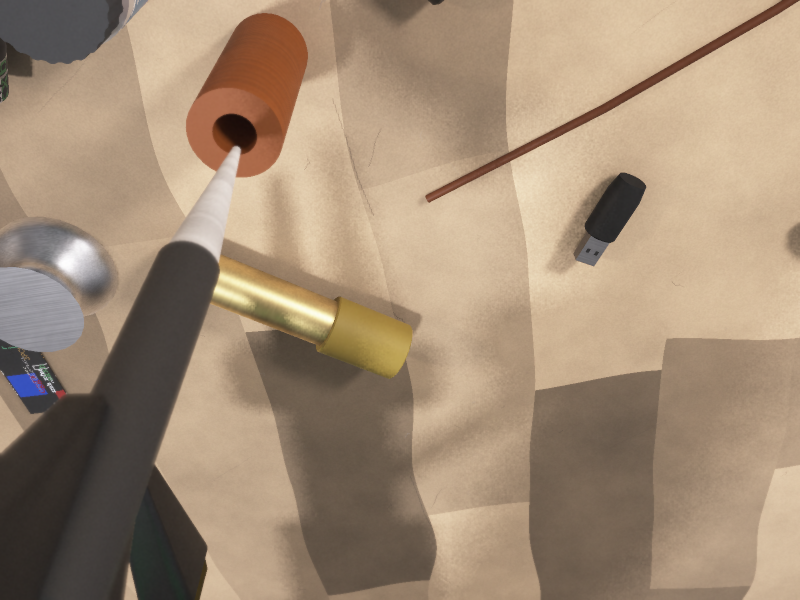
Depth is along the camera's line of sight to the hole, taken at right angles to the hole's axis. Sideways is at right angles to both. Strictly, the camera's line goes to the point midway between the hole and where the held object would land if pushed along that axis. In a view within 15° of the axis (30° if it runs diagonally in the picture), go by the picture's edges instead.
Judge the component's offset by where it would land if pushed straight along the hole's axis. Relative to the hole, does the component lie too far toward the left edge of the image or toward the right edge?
It lies too far toward the right edge.
